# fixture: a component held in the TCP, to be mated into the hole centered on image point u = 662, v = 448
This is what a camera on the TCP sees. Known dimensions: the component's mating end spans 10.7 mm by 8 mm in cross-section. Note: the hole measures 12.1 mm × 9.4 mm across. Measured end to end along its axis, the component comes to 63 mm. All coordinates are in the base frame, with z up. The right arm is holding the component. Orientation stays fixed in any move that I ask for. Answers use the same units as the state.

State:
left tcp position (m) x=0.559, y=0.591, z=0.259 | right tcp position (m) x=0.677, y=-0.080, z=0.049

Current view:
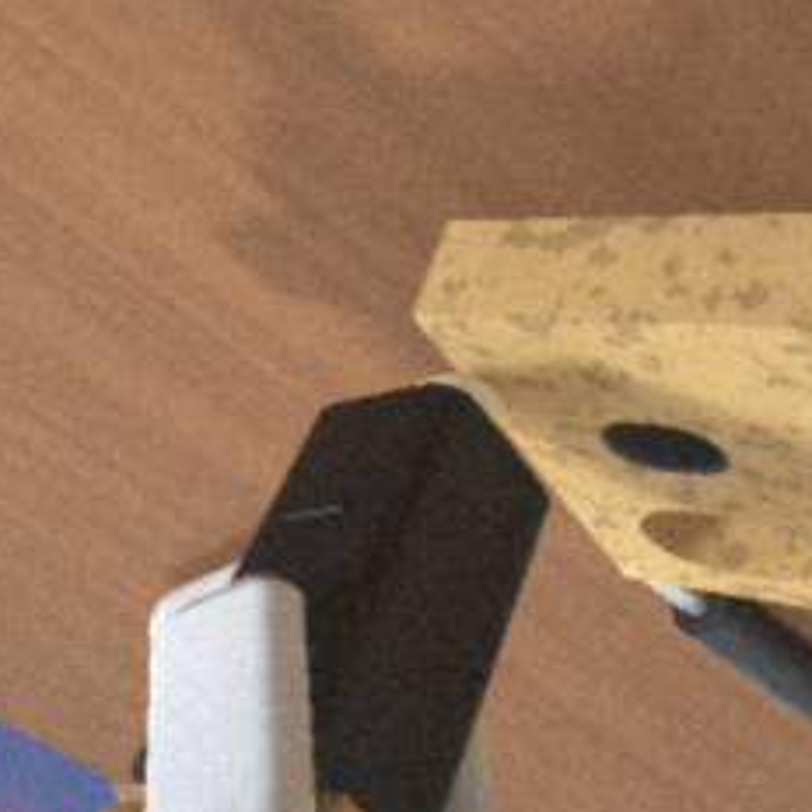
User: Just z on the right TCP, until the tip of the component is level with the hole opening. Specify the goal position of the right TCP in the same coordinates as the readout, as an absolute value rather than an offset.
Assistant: x=0.677, y=-0.080, z=0.045
